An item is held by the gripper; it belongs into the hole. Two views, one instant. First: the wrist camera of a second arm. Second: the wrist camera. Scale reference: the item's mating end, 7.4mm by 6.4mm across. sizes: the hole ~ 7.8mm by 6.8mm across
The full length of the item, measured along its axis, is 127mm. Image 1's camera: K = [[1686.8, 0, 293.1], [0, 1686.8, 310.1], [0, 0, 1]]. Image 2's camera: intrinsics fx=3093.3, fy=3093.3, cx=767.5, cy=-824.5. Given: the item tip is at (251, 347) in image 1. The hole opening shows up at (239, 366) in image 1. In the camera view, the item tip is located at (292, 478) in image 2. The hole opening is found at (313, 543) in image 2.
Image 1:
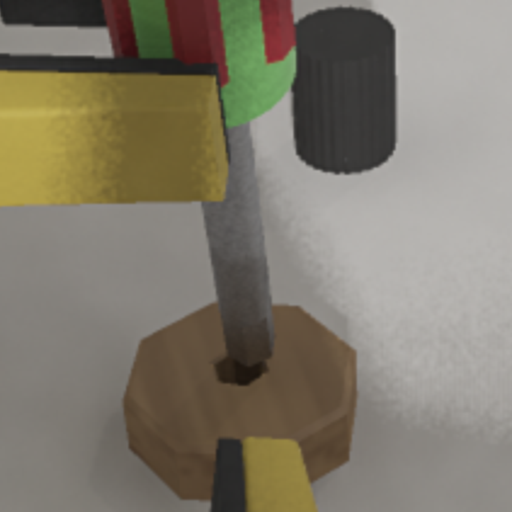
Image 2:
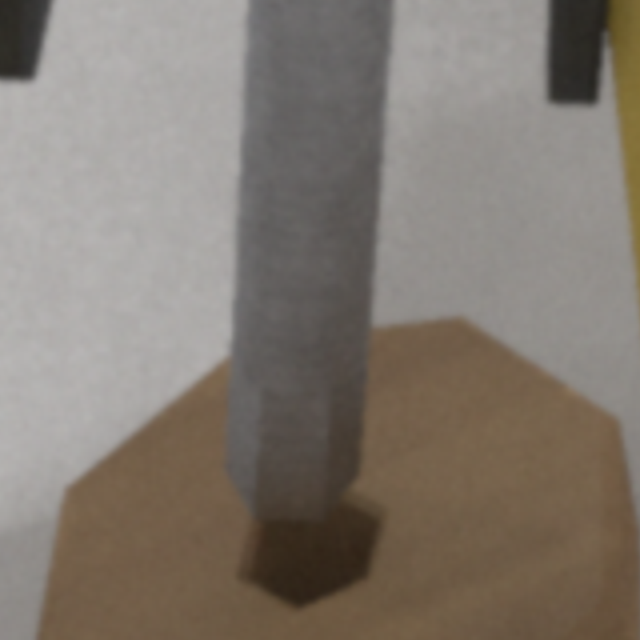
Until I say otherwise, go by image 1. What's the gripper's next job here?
Tilt the item's tail end 2.3 degrees to the right and 12.3 degrees further from the camera, pivoting on its leading end. Twist it 22.2 degrees anticlockwise, as seen from its tail end. Move the item 1.9 mm to the left. Then guide it straight in.
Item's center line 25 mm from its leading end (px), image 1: (235, 235)
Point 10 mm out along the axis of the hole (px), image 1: (234, 313)
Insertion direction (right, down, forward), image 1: [0.04, 0.76, 0.64]
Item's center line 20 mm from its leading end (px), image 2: (309, 200)
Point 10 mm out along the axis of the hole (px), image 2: (280, 411)
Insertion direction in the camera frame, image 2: [0.11, 0.90, 0.42]
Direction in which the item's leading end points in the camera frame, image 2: [-0.11, 0.91, 0.41]
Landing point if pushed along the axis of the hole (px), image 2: (301, 518)
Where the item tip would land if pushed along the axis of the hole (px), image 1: (252, 363)
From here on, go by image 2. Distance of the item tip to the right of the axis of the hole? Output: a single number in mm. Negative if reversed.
-0.3
